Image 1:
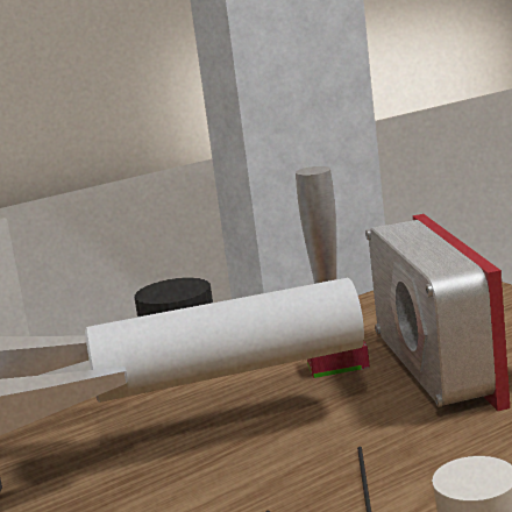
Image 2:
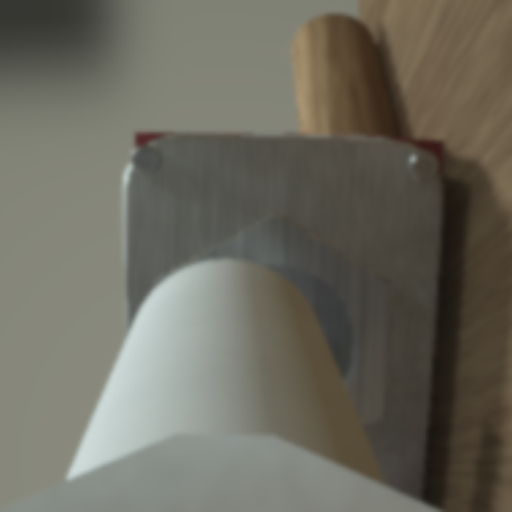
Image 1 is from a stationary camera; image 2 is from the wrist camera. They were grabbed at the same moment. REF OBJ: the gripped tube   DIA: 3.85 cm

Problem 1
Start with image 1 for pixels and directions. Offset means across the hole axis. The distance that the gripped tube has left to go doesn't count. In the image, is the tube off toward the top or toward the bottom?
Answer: Top

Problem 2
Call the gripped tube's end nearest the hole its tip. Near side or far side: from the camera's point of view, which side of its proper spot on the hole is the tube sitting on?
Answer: Near side

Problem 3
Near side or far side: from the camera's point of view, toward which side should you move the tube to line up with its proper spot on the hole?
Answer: Far side

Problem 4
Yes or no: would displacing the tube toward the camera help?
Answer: No
